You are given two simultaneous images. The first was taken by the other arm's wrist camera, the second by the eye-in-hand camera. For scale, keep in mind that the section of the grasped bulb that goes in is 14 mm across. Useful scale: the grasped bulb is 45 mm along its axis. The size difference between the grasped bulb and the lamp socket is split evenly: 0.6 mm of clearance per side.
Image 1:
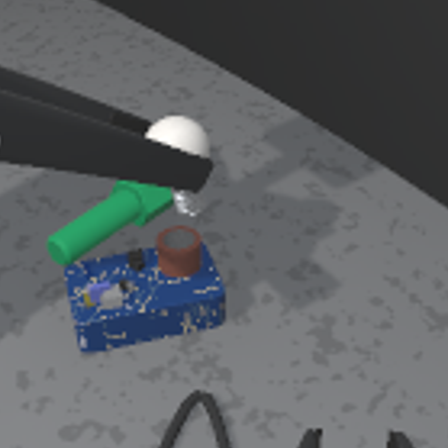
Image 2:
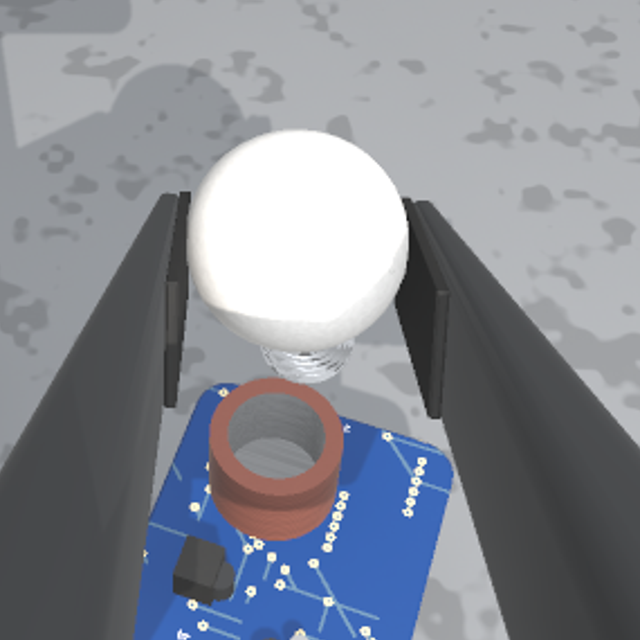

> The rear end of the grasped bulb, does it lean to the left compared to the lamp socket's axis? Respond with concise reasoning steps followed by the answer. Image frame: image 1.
Lower end at (191, 207)
30 mm back along its center line: (176, 151)
If it were straight, that would be at (190, 150)
The difference has a component of 13.6 px to the left
At about 2.36 px/mm, that's 13.6 / 2.36 = 5.8 mm
Its rear end leans asin(5.8 / 30) = 11° that way, so its lower end points to the right
So: yes
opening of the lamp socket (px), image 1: (178, 239)
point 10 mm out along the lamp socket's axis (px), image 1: (178, 221)
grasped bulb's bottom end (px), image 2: (307, 343)
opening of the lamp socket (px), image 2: (276, 434)
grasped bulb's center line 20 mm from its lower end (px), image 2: (300, 280)
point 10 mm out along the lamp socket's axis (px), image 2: (279, 400)
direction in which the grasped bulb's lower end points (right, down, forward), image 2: [0.16, 0.53, 0.83]
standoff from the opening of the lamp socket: 18.3 mm
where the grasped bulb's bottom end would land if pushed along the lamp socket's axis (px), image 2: (300, 408)
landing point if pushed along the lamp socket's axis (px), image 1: (191, 239)
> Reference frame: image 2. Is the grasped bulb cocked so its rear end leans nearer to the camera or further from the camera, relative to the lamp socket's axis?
nearer
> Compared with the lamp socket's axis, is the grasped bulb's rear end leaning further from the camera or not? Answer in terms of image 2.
no
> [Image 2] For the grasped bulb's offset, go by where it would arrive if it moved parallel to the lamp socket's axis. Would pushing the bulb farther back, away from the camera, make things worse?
Yes
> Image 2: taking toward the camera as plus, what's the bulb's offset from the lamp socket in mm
-5.2 mm
